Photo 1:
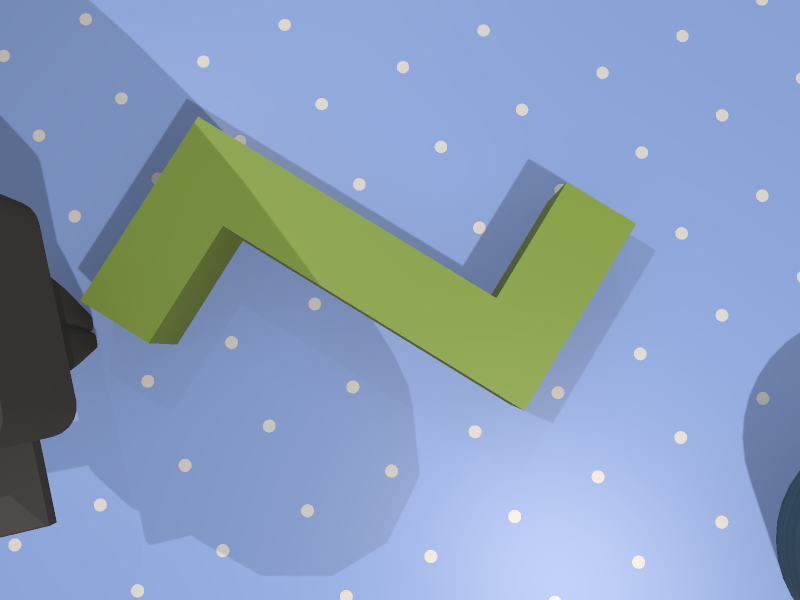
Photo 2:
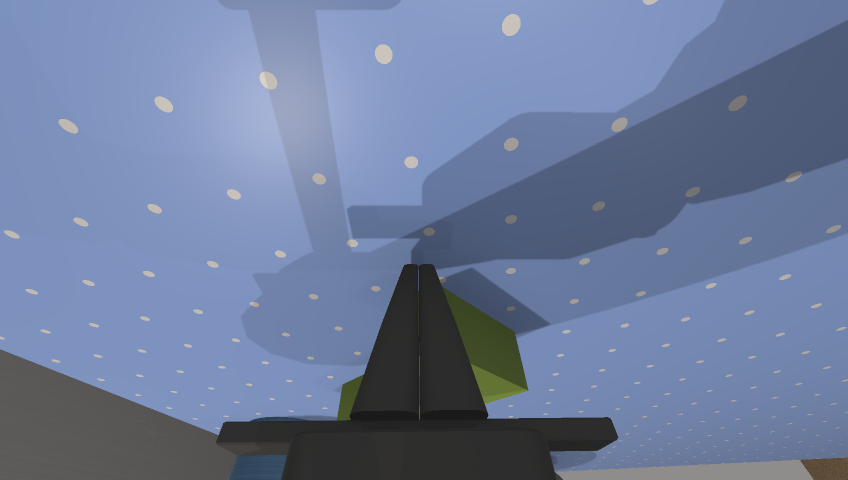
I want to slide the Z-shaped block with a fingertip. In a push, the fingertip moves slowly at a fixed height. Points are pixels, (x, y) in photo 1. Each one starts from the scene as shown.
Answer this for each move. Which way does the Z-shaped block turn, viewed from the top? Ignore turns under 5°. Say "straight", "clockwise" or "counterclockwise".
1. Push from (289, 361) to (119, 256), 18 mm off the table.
clockwise
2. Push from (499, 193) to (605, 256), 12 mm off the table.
clockwise
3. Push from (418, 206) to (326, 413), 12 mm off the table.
clockwise
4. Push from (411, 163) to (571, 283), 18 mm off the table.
clockwise
